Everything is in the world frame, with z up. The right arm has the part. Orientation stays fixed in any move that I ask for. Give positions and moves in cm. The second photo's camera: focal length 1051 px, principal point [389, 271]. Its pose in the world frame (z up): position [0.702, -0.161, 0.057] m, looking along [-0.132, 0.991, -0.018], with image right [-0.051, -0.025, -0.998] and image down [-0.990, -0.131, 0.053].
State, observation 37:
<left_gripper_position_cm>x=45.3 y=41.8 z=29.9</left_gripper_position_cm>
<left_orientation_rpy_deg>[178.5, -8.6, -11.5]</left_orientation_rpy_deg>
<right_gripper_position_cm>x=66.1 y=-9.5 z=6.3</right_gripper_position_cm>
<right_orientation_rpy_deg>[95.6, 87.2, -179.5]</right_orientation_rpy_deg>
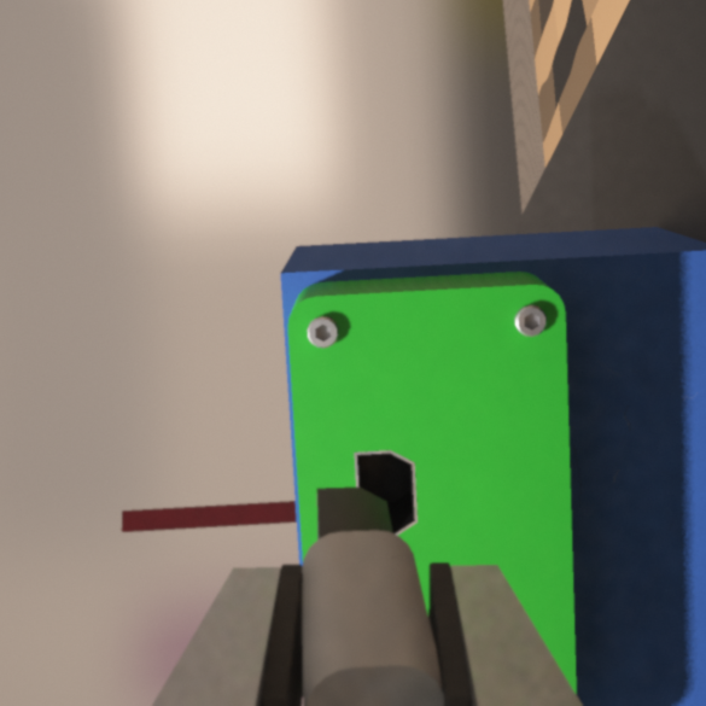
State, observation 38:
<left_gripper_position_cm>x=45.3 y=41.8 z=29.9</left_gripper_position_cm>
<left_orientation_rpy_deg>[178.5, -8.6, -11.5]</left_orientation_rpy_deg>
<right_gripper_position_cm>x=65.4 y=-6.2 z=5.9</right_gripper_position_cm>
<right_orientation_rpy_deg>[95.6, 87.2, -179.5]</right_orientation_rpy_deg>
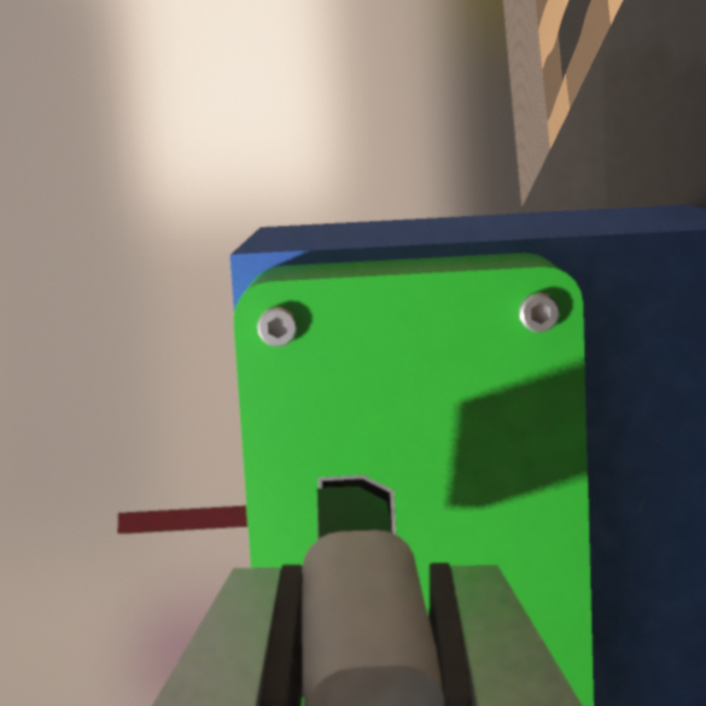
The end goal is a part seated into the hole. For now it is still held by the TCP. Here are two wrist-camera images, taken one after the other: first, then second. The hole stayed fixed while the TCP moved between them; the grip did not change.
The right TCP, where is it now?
x=65.4 y=-6.2 z=5.9
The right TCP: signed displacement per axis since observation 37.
x=-0.7 y=3.3 z=-0.4
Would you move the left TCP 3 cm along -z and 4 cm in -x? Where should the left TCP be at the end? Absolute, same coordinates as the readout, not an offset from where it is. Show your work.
Now at x=45.3 y=41.8 z=29.9
Move by x=-4.0 y=0.0 z=-3.0
x: 45.3 - 4.0 = 41.3
y: 41.8 + 0.0 = 41.8
z: 29.9 - 3.0 = 26.9
So: x=41.3 y=41.8 z=26.9
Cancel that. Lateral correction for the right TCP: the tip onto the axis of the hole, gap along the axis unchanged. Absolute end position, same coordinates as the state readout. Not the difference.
x=65.1 y=-6.2 z=5.8
